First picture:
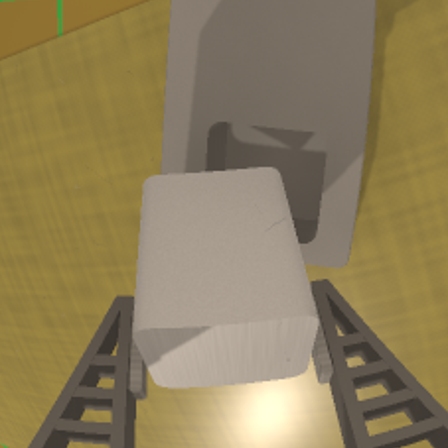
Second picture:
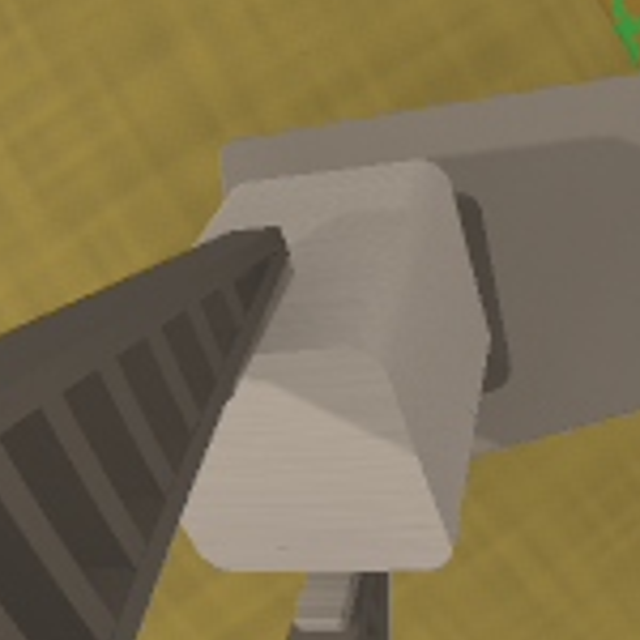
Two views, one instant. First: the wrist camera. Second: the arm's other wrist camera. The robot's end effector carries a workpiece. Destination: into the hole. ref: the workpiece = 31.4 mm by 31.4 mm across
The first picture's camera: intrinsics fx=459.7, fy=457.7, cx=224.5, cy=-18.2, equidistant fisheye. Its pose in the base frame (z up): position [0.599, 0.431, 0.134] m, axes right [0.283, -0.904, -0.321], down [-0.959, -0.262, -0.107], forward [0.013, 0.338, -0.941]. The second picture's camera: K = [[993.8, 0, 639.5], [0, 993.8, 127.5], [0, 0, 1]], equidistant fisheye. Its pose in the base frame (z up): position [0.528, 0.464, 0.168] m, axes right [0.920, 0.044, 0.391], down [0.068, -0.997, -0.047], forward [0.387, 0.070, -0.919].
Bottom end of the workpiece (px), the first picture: (215, 216)
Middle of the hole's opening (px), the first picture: (262, 184)
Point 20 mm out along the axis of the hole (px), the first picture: (239, 211)
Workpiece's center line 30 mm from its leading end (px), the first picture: (225, 321)
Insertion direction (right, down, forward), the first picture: [0.32, 0.11, 0.94]
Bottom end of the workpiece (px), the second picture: (359, 274)
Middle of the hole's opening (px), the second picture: (396, 309)
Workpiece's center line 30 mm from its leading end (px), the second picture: (301, 419)
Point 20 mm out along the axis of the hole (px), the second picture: (420, 329)
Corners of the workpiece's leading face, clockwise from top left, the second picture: (221, 185), (443, 156), (495, 355), (290, 372)
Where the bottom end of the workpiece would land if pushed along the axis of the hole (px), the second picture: (349, 265)
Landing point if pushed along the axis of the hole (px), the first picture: (231, 199)
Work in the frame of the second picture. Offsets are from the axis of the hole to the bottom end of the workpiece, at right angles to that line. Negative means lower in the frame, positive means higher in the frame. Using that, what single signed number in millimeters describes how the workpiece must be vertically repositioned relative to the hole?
-6.7 mm
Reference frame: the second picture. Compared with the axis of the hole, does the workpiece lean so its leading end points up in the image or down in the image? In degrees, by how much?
Up, 28 degrees
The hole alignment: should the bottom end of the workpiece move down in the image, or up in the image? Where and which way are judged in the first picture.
Up
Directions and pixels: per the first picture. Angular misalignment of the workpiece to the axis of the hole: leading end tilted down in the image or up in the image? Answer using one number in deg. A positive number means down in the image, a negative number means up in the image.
-26
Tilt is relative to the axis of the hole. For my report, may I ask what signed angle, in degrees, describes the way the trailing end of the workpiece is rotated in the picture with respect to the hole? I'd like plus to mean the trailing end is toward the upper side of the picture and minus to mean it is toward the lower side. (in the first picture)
-26°
